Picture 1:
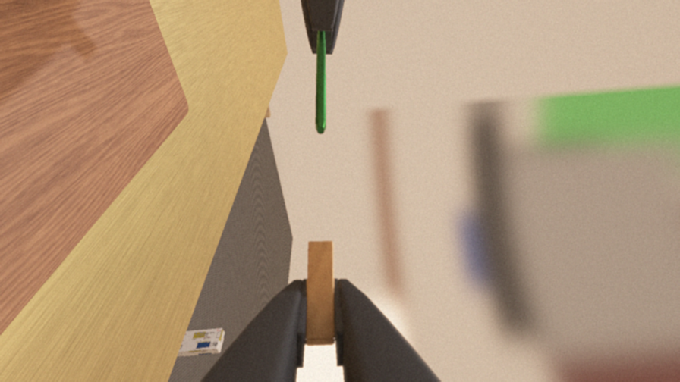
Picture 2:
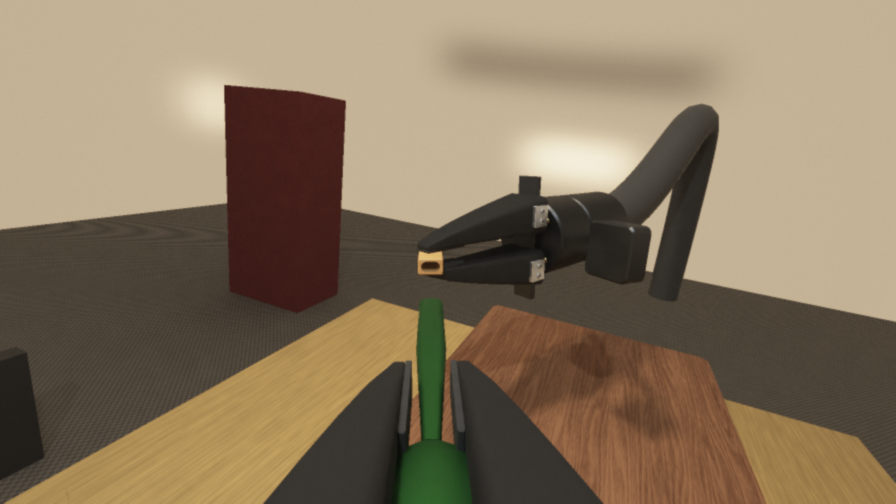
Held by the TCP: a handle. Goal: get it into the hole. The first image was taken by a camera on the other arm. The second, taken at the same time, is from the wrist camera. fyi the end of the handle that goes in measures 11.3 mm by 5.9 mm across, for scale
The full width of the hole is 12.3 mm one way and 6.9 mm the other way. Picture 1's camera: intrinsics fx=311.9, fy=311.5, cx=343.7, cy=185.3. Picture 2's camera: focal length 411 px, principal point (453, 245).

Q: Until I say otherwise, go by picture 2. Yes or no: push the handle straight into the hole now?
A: Yes. It's lined up and straight, so guide it straight in.
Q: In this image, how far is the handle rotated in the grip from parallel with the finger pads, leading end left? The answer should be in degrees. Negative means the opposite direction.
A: 0
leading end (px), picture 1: (320, 130)
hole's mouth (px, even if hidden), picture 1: (320, 246)
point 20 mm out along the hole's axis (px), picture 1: (320, 204)
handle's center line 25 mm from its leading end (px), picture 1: (320, 95)
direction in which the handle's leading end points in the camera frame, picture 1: [0.03, 0.88, -0.47]
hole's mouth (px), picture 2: (430, 266)
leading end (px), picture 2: (430, 301)
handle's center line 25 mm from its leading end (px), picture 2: (431, 321)
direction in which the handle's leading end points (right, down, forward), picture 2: [-0.05, -0.22, 0.97]
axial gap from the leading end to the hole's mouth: 62.7 mm
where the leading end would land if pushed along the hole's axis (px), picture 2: (430, 267)
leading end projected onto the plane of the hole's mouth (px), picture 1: (319, 246)
